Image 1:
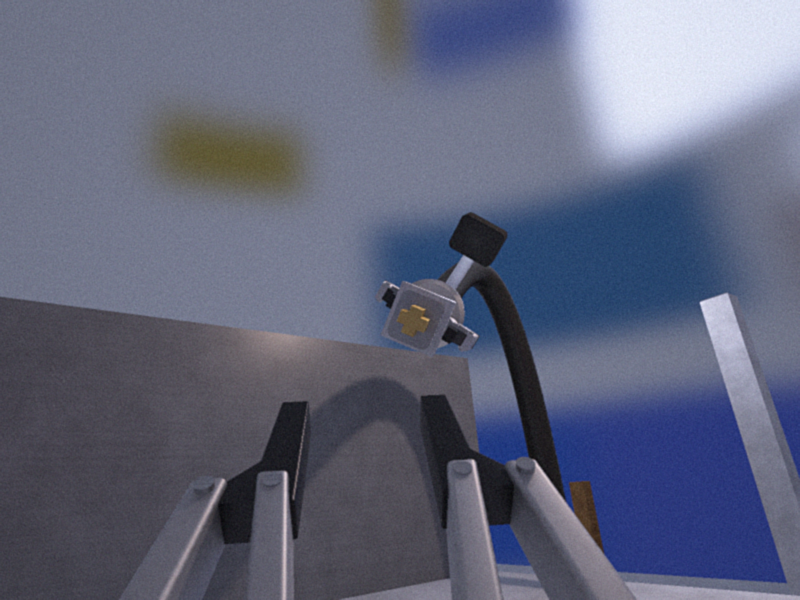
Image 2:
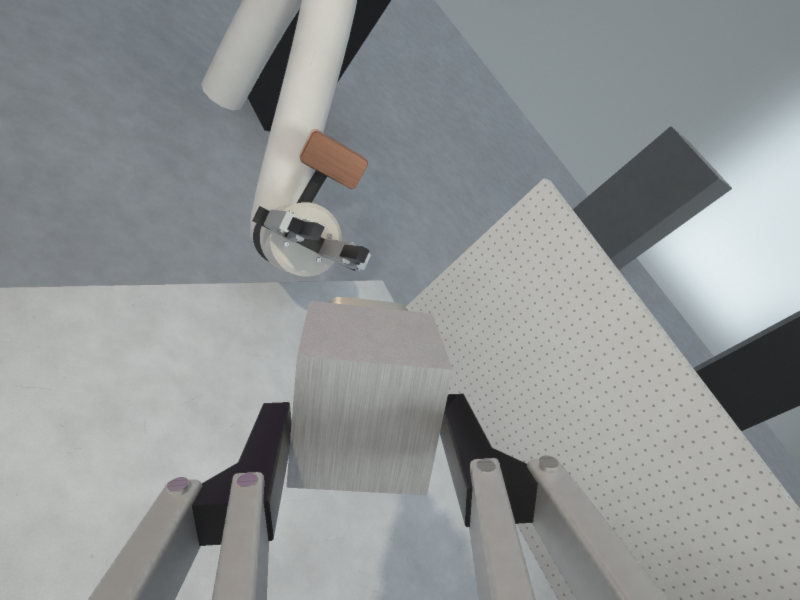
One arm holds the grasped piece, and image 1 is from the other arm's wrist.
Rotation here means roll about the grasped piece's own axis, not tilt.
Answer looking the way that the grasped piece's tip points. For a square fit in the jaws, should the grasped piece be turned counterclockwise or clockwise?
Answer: counterclockwise

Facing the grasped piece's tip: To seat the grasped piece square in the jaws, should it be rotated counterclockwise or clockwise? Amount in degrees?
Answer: clockwise, 8 deg

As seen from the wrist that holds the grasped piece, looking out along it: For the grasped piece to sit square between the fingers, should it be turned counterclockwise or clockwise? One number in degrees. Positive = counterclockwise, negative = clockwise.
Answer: 8
